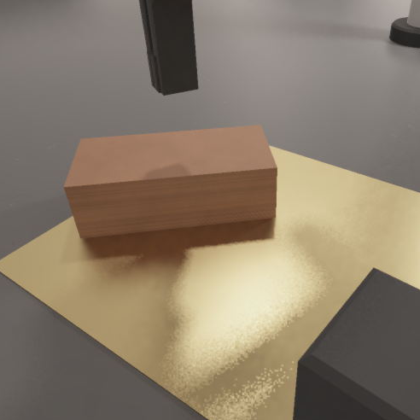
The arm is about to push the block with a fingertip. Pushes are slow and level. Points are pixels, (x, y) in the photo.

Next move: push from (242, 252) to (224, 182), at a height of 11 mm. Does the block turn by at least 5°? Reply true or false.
true
